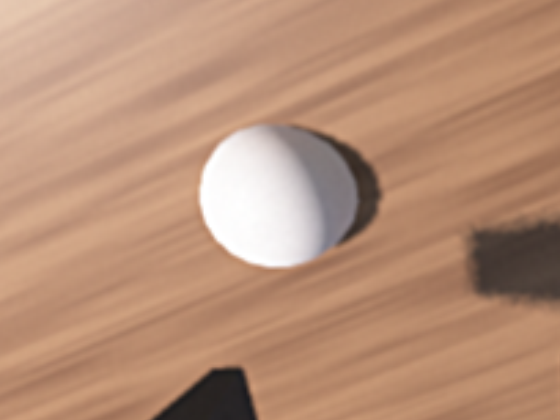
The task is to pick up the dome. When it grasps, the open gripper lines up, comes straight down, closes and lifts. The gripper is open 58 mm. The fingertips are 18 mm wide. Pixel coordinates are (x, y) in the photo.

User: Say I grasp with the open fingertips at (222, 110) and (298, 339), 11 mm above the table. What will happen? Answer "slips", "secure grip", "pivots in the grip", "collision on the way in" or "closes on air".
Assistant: slips
